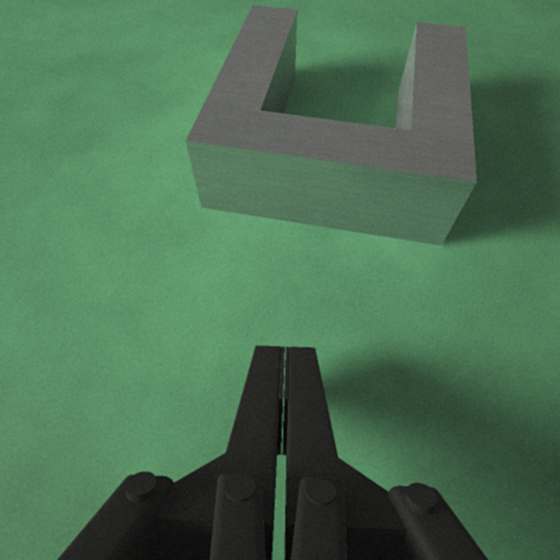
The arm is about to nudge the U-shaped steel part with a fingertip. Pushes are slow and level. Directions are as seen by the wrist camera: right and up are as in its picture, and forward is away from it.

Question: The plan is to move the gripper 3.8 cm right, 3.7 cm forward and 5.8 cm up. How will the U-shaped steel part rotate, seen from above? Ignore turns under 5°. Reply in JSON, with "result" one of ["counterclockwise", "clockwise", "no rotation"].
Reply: {"result": "counterclockwise"}

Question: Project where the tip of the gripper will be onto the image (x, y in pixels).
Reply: (388, 189)

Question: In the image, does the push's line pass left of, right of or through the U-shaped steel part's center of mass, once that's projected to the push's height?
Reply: Right of it
